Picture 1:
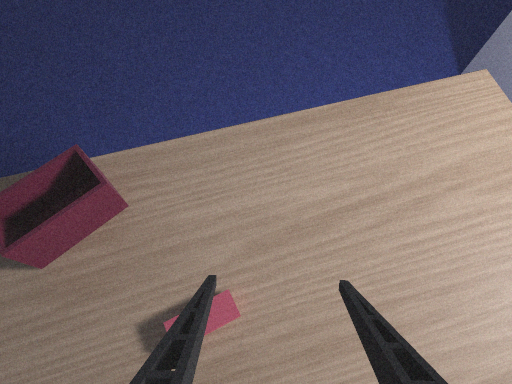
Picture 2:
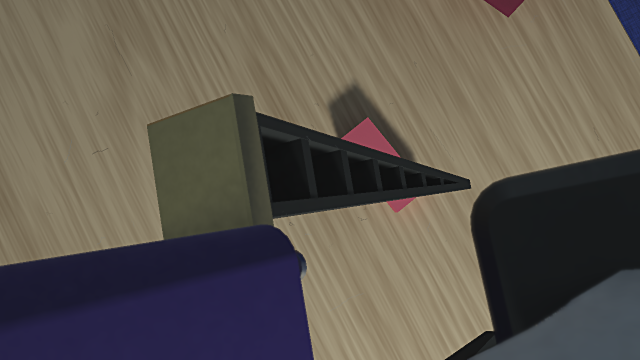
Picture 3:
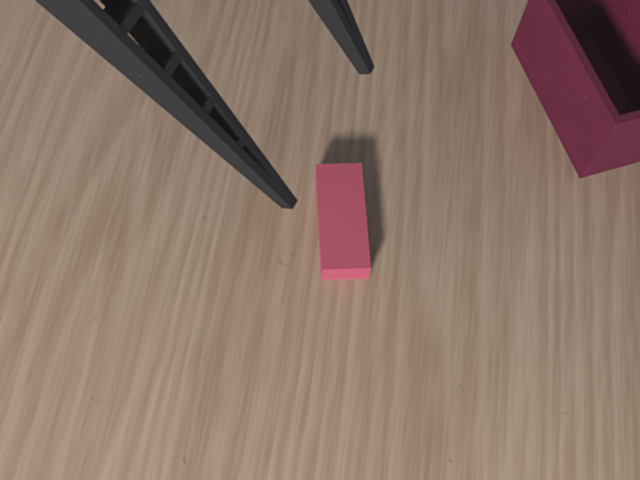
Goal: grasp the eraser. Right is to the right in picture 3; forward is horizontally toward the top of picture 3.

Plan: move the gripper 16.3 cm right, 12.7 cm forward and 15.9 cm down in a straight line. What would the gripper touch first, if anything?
The tray
